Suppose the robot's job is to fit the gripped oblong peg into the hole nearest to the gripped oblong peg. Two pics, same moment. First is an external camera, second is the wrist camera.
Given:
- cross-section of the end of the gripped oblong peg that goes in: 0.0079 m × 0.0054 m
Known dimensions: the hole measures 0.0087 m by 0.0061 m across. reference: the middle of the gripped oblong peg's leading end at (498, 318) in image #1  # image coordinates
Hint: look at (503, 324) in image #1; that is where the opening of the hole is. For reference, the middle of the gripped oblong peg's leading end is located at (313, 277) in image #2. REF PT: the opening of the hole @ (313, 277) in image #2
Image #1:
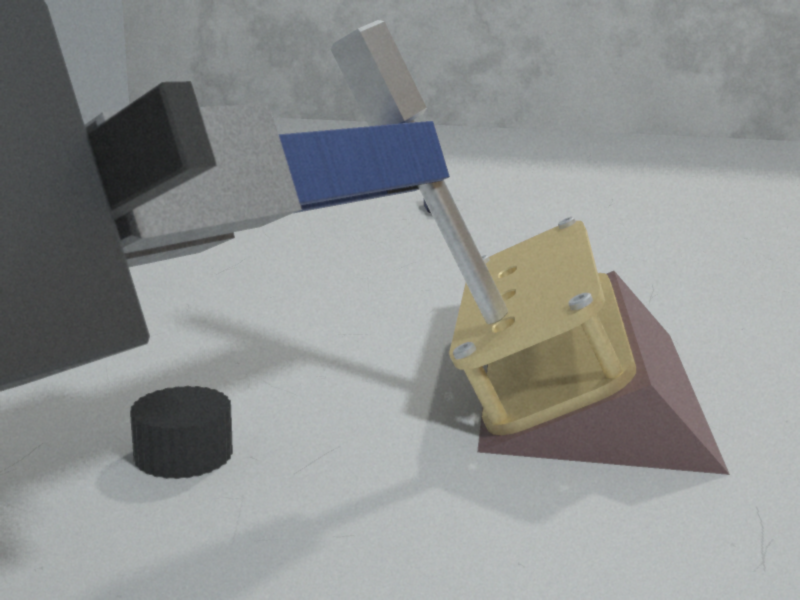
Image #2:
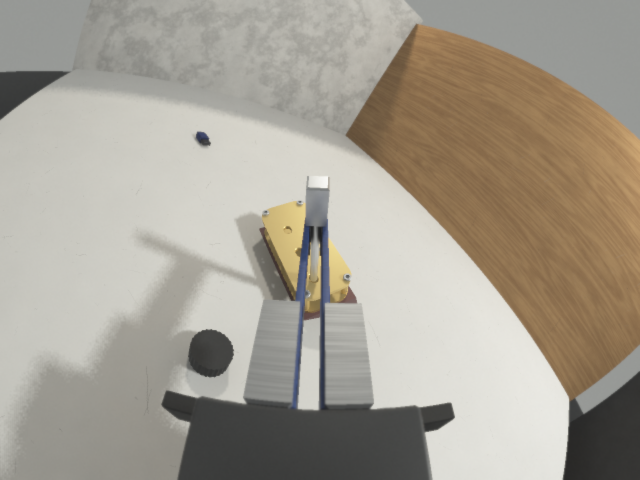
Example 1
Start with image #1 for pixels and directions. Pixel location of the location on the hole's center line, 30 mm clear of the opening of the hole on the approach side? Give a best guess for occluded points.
(456, 229)

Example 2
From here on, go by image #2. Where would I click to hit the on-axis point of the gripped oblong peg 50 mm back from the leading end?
(315, 231)

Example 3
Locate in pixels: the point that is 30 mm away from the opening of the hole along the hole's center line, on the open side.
(314, 253)

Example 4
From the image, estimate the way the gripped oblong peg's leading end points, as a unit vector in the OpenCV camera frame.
[-0.04, 0.64, 0.76]

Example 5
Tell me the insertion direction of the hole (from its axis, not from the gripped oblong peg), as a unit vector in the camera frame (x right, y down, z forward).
[-0.04, 0.64, 0.76]

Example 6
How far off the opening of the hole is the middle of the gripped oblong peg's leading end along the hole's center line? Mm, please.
3 mm

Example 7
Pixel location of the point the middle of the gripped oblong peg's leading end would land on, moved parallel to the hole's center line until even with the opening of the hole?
(313, 279)

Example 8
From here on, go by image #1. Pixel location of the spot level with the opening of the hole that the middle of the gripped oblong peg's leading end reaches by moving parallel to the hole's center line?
(502, 326)

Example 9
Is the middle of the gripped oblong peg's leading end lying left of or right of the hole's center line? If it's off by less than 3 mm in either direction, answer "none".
none

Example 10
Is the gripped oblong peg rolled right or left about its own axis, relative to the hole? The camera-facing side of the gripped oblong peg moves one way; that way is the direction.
left

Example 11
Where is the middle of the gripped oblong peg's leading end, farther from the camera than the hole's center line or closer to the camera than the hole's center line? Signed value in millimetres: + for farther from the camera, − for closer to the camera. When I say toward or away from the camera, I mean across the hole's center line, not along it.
-1
